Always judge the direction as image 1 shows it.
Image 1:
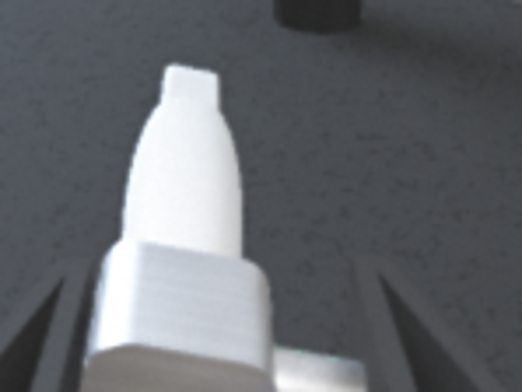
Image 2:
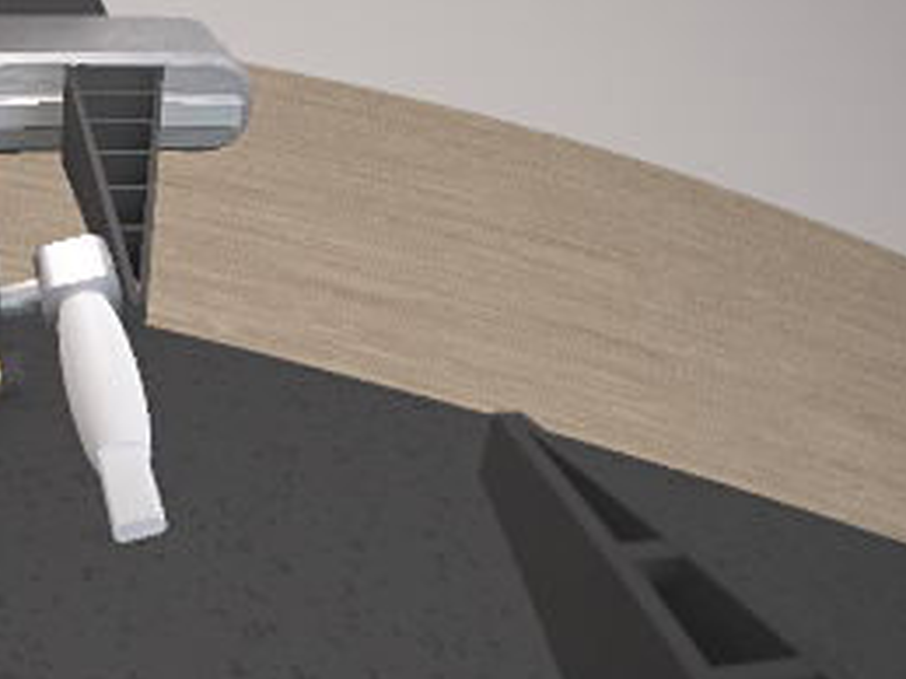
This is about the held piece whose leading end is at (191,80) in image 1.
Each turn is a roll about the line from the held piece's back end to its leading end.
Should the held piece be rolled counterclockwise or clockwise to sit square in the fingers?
Counterclockwise
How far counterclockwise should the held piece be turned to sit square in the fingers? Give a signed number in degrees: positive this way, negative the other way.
14
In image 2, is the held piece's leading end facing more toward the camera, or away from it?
Toward
